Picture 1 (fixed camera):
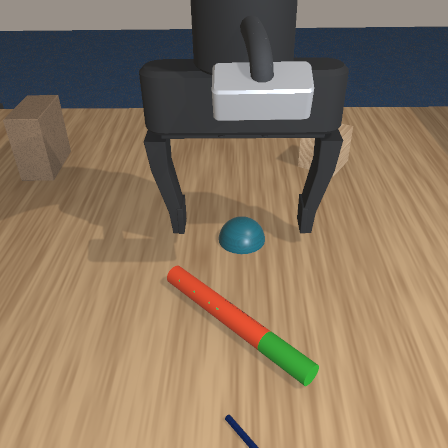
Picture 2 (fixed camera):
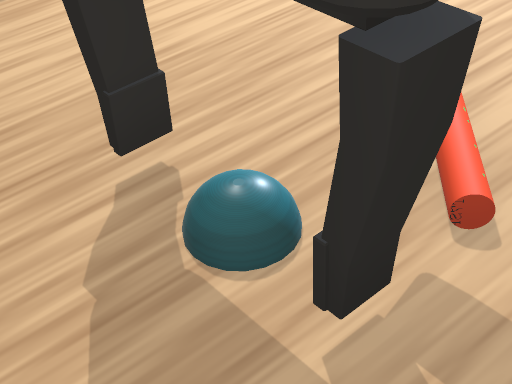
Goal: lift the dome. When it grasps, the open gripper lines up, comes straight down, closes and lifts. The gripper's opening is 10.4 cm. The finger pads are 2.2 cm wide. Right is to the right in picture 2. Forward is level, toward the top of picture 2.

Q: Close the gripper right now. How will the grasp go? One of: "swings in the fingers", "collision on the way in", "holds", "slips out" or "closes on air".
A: slips out
